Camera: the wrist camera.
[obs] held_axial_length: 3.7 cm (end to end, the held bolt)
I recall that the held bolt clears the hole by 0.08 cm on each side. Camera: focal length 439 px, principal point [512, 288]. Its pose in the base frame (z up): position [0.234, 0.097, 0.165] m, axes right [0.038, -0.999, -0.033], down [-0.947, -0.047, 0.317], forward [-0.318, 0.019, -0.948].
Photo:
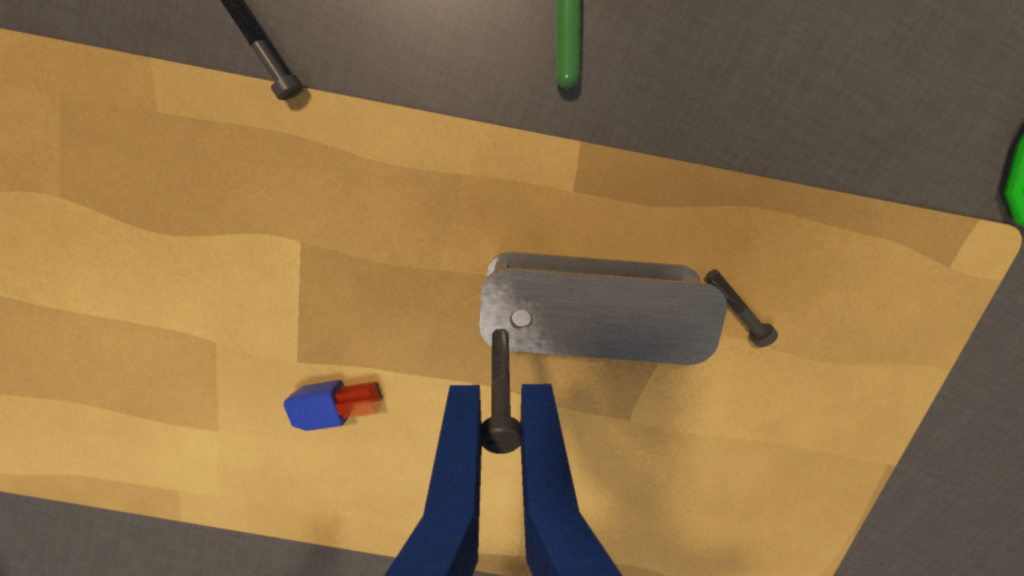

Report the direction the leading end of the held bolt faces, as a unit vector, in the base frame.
[0.29, 0.07, -0.95]
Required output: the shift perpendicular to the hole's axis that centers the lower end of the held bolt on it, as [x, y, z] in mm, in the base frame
[-4.6, -6.0, 0.0]
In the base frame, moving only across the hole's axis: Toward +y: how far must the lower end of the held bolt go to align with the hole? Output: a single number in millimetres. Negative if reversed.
-6.0
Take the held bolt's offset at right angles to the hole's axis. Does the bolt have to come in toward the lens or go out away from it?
out
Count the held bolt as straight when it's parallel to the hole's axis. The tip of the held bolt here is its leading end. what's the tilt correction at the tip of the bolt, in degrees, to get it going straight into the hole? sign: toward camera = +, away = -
-17°
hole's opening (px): [521, 319]
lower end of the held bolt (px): [500, 334]
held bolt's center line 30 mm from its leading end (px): [500, 418]
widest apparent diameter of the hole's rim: 19 px
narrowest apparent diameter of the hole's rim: 18 px
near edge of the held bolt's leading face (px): [500, 327]
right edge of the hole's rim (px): [530, 320]
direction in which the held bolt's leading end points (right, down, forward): [-0.03, -0.58, 0.81]
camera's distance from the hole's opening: 15.2 cm
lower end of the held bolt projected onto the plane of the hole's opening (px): [504, 306]
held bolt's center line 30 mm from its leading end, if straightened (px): [492, 389]
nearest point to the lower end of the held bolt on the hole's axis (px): [520, 349]
